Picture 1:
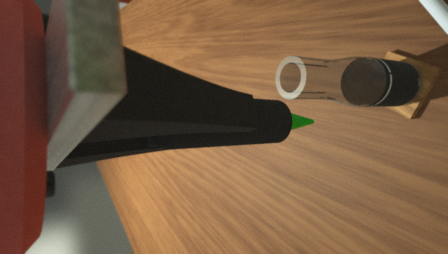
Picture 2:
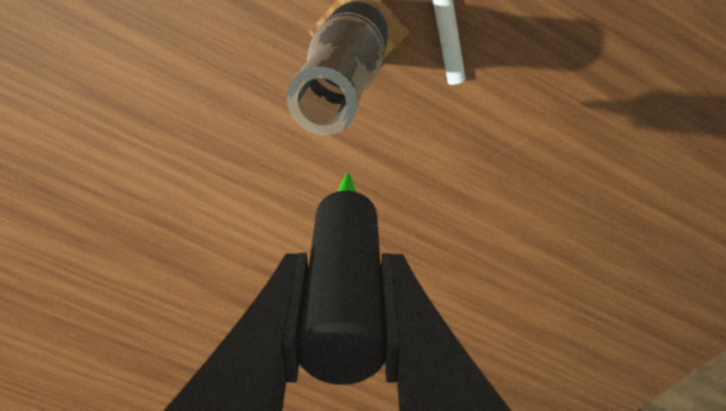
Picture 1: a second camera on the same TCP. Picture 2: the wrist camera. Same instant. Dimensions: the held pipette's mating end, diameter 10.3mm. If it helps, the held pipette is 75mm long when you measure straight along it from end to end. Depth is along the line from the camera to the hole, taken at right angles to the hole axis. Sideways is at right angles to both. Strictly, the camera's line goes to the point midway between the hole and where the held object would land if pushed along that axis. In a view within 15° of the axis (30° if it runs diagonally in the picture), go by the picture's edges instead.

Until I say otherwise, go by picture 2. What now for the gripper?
Swing the held pipette's rear end 6 degrees left and 2 degrees away from the camera, pivoting on its tip. Shift the held pipette 16 mm left and 21 mm towards the camera. Then push it straight in.
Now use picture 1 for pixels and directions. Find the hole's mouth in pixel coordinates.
[289, 77]
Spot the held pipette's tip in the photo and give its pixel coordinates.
[312, 121]
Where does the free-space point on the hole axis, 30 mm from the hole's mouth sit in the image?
[241, 74]
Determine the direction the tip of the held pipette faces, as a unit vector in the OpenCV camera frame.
[0.80, 0.00, 0.60]
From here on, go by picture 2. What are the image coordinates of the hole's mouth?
[321, 102]
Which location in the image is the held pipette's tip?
[348, 176]
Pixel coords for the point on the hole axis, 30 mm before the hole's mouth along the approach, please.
[300, 142]
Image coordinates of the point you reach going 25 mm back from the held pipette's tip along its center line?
[346, 217]
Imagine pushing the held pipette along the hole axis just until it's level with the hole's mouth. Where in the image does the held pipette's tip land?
[348, 175]
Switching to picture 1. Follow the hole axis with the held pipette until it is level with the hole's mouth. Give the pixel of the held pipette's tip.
[312, 121]
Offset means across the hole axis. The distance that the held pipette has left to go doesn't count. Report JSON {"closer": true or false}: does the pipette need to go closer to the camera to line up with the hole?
{"closer": false}
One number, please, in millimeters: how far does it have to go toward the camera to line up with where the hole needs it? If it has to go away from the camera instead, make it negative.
-16 mm
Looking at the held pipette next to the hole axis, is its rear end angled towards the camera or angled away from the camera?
towards
